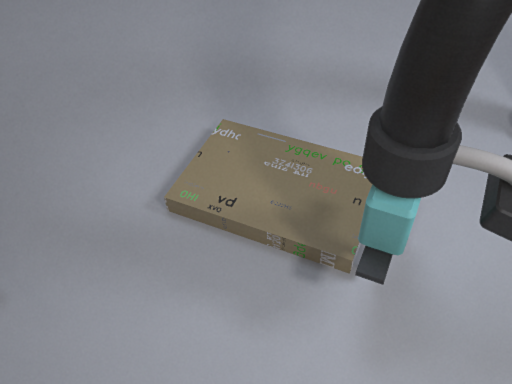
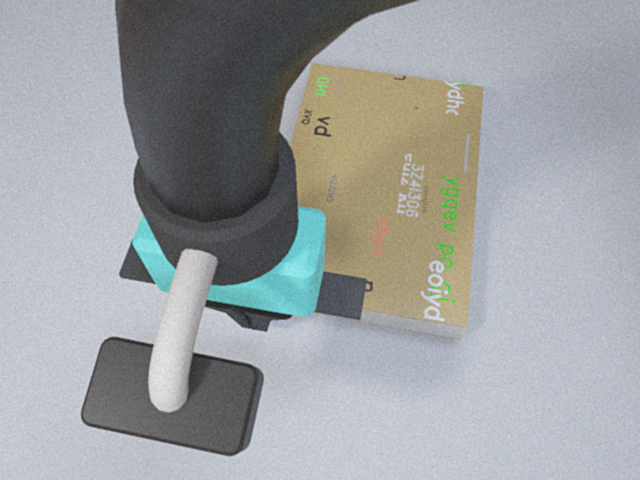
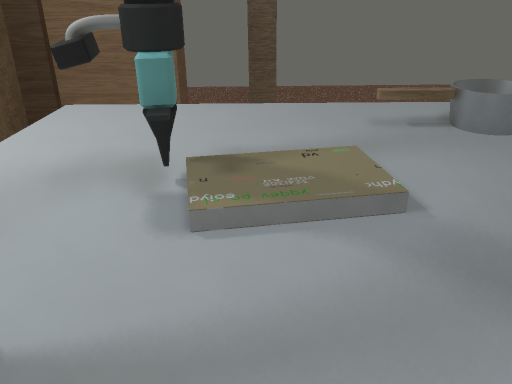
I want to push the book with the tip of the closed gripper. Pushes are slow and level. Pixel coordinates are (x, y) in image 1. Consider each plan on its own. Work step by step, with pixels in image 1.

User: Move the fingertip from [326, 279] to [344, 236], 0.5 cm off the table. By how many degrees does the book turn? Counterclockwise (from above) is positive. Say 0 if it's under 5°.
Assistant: Center of mass: [278, 187]
Looking along the push, its line passes 8.7 cm right of the center of mass.
Pushing on the right turns it counterclockwise.
Answer: 17

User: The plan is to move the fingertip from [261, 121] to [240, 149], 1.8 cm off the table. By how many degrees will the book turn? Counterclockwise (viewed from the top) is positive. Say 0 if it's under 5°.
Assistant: Center of mass: [278, 187]
Looking along the push, its line passes 6.5 cm right of the center of mass.
Pushing on the right turns it counterclockwise.
Answer: 16

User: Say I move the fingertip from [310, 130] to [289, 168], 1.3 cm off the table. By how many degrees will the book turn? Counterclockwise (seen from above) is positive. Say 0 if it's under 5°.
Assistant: Center of mass: [278, 187]
Looking along the push, its line passes 0.1 cm left of the center of mass.
That leaves almost no lever to turn it.
Answer: 0

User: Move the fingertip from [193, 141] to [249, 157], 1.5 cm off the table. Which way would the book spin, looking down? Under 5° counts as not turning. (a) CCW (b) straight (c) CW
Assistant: Center of mass: [278, 187]
Looking along the push, its line passes 2.8 cm left of the center of mass.
Pushing on the left turns it clockwise.
Answer: c

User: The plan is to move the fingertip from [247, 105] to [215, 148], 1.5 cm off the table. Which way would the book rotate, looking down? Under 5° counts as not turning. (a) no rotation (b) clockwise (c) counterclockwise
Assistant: Center of mass: [278, 187]
Looking along the push, its line passes 9.3 cm right of the center of mass.
Pushing on the right turns it counterclockwise.
Answer: c

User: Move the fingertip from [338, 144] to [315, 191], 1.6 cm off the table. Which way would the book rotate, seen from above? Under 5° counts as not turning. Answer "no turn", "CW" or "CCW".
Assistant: Center of mass: [278, 187]
Looking along the push, its line passes 4.2 cm left of the center of mass.
Pushing on the left turns it clockwise.
Answer: CW

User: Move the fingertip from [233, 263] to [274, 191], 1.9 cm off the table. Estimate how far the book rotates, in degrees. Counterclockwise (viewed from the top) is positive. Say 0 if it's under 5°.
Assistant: Center of mass: [278, 187]
The line of the push goes through the center of mass.
That leaves almost no lever to turn it.
Answer: 0

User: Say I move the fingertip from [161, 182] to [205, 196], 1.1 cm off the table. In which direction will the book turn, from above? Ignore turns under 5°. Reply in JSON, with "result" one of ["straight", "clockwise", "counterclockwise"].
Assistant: Center of mass: [278, 187]
Looking along the push, its line passes 4.4 cm right of the center of mass.
Pushing on the right turns it counterclockwise.
Answer: {"result": "counterclockwise"}
